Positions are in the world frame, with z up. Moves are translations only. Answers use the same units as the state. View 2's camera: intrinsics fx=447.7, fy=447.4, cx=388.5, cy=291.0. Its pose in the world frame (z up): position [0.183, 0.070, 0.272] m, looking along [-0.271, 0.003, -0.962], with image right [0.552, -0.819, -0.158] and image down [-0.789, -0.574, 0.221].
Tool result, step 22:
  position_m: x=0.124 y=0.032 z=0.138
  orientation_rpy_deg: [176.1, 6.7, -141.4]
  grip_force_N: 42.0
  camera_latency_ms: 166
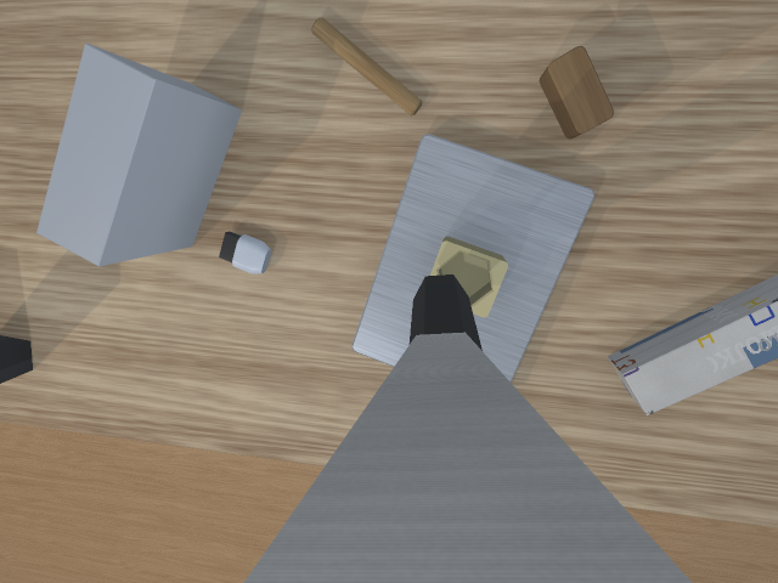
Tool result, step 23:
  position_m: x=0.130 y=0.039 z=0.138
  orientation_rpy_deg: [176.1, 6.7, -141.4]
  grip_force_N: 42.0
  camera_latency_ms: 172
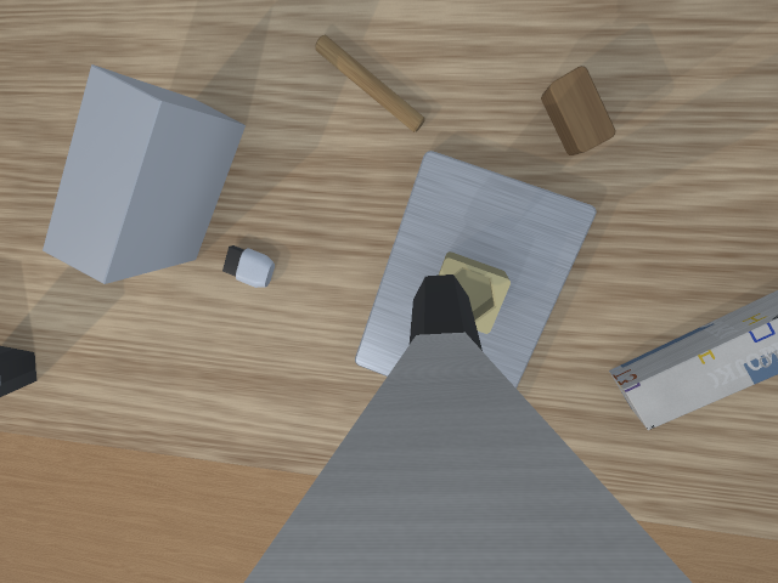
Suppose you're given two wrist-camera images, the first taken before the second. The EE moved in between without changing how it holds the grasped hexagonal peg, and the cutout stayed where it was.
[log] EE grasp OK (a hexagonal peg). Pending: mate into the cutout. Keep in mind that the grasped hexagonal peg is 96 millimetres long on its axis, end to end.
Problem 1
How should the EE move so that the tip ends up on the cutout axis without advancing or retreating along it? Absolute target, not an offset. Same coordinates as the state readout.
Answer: x=0.135 y=0.026 z=0.138
